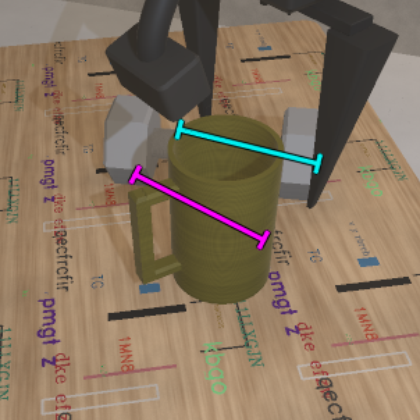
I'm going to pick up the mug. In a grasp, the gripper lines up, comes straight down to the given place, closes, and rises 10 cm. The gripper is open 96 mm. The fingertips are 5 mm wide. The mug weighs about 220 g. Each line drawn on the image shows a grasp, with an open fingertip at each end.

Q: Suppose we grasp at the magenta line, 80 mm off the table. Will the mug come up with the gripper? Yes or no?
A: Yes
